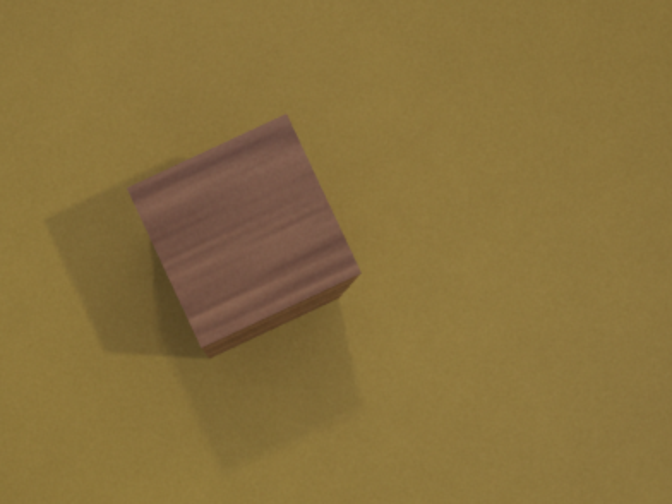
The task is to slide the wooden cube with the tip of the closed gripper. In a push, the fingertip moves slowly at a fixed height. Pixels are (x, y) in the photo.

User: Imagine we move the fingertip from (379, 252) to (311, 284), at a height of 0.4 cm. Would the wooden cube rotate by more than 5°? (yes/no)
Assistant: yes
